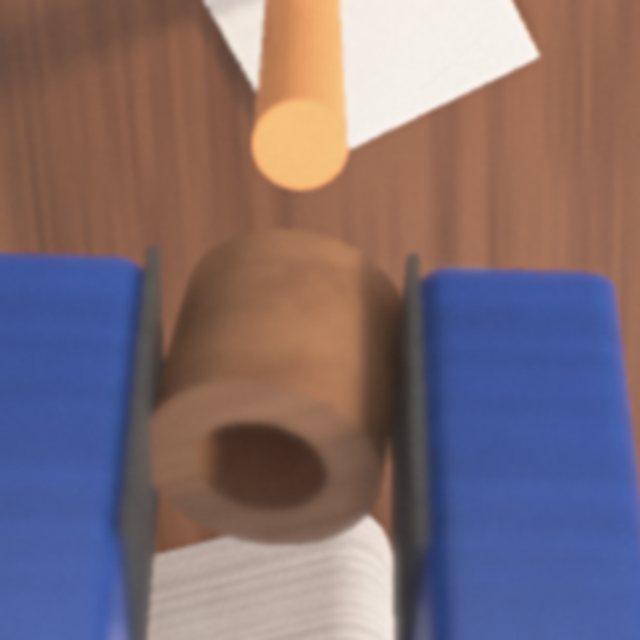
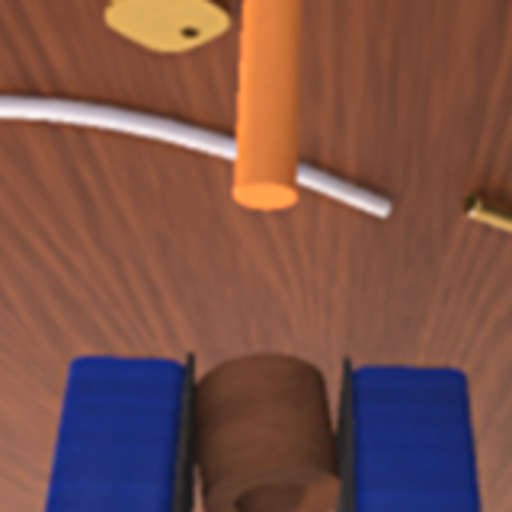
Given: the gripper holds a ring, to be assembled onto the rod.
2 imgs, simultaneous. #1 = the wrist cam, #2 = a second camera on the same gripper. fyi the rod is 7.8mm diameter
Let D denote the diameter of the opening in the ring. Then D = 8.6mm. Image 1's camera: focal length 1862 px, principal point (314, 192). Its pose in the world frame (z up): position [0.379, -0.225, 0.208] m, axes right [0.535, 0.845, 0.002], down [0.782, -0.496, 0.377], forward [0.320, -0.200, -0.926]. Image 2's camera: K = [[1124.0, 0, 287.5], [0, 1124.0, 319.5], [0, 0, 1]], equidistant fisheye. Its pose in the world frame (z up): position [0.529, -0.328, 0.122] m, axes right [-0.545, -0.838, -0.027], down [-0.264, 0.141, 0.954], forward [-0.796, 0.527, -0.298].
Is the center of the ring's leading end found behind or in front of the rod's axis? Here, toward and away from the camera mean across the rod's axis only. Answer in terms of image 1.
Behind
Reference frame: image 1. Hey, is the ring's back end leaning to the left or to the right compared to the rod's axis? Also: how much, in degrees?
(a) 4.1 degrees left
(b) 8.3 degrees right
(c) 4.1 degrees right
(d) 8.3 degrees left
d
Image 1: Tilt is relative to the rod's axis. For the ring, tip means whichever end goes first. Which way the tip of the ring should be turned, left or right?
It should be turned to the left.
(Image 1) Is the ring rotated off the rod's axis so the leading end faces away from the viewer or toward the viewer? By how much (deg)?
Toward, 18.7 degrees
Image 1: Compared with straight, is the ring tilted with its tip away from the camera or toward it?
It's tilted with its tip toward the camera.
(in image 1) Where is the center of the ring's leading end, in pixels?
(296, 310)
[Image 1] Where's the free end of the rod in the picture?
(300, 144)
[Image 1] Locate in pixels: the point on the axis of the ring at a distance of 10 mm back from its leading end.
(272, 416)
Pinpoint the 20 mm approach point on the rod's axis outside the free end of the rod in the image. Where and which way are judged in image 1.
(299, 243)
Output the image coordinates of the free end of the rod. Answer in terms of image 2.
(265, 196)
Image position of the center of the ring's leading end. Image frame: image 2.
(258, 390)
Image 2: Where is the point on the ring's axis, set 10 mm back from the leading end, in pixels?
(268, 466)
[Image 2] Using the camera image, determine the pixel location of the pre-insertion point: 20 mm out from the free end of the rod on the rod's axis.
(259, 351)
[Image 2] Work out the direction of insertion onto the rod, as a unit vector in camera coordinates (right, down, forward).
[0.03, -0.95, 0.30]
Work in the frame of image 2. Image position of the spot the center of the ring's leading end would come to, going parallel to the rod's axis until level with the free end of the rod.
(266, 187)
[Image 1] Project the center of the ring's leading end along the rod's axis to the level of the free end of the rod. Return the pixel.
(298, 175)
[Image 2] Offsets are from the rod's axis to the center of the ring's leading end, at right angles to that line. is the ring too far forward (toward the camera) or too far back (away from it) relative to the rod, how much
too far forward, 3 mm
